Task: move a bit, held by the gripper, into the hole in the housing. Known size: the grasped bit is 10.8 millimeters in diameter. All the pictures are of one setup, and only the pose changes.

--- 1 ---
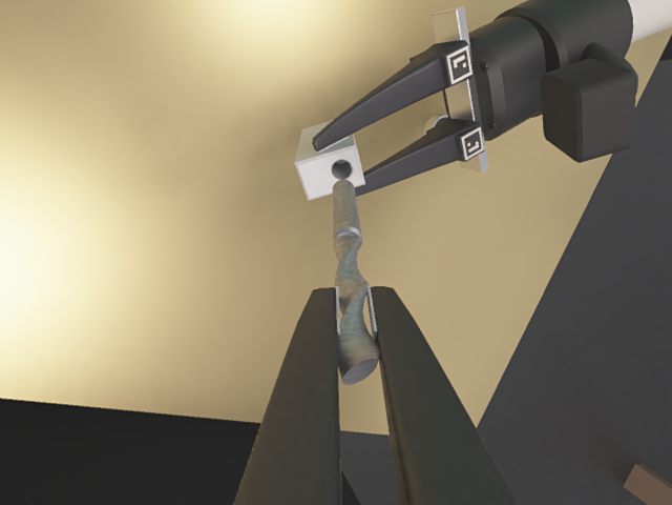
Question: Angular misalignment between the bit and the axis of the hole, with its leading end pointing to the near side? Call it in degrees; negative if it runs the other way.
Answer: 0

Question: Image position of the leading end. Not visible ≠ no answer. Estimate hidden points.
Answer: (343, 189)

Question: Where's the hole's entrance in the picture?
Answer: (341, 170)

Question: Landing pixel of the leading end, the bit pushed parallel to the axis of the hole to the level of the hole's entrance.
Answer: (341, 170)

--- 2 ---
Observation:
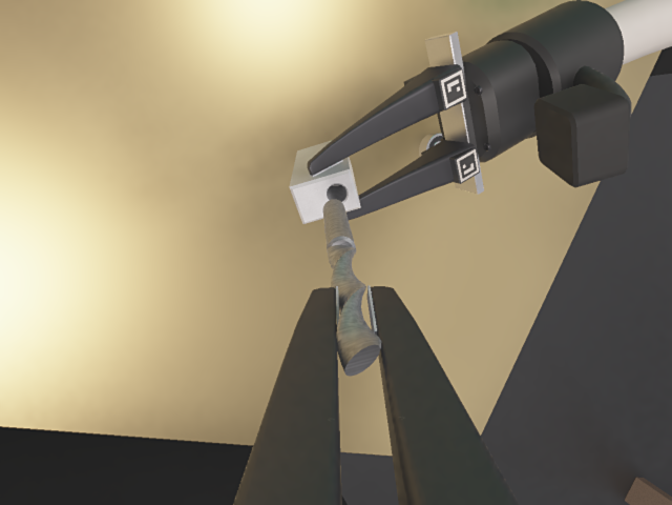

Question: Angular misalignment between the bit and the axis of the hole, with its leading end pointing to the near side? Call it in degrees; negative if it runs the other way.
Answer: -5

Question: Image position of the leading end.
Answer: (333, 209)

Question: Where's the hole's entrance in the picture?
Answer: (336, 194)

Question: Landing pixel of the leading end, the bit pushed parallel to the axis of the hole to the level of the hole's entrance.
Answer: (332, 194)

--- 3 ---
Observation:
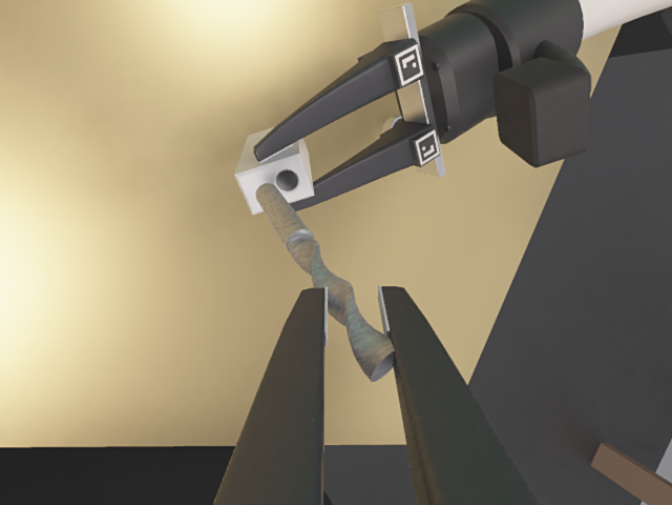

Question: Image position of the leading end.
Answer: (266, 193)

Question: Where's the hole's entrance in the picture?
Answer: (287, 181)

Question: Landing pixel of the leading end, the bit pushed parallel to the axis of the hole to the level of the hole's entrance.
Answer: (267, 183)
